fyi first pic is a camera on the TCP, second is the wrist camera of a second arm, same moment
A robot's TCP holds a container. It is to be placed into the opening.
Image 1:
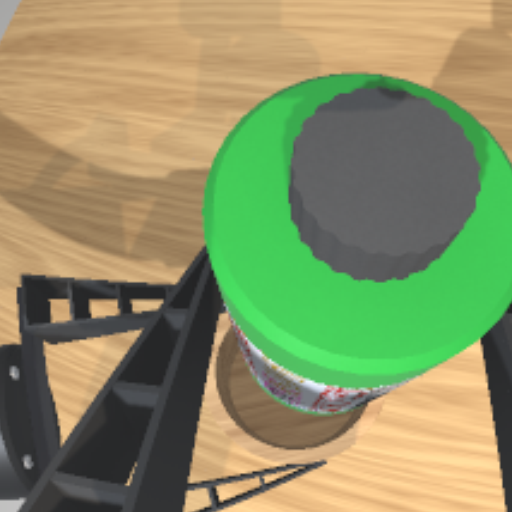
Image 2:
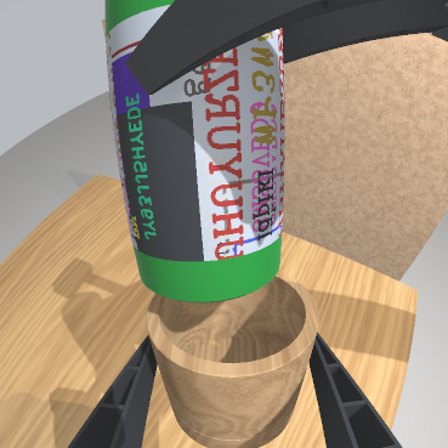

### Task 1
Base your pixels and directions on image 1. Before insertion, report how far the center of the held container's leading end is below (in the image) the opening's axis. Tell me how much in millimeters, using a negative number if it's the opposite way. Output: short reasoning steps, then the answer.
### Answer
Leading end at [322, 335], opening at [294, 371]
Gap along the axis ≈ 11.6 mm
Pushed straight in, it lands at [321, 340]
Its miss has a component of 31.7 px up in the image
Scale that way ≈ 2.7 px/mm
Offset = 31.7 / 2.7 = 11.7 mm
Answer: -11.7
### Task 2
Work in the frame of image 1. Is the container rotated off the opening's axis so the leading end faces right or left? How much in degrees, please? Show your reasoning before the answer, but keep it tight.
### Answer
Leading end at [322, 335]
50 mm back along its center line: [337, 297]
If it were straight, that would be at [332, 301]
The difference has a component of 5.3 px right
At about 3.89 px/mm, that's 5.3 / 3.89 = 1.4 mm
Its back end leans asin(1.4 / 50) = 2° that way, so its leading end points left
Answer: Left, 2°
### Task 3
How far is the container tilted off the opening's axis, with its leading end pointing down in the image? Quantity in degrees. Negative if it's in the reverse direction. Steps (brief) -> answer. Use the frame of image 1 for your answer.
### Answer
Leading end at [322, 335]
50 mm back along its center line: [337, 297]
If it were straight, that would be at [332, 301]
The difference has a component of 5.0 px up in the image
At about 3.73 px/mm, that's 5.0 / 3.73 = 1.3 mm
Its back end leans asin(1.3 / 50) = 1° that way, so its leading end points down in the image
Answer: +1
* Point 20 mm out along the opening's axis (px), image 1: [294, 365]
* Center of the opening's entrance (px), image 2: [232, 305]
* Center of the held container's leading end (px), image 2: [209, 264]
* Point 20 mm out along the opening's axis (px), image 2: [231, 260]
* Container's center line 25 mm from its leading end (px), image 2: [204, 203]
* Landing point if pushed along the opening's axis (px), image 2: [211, 288]
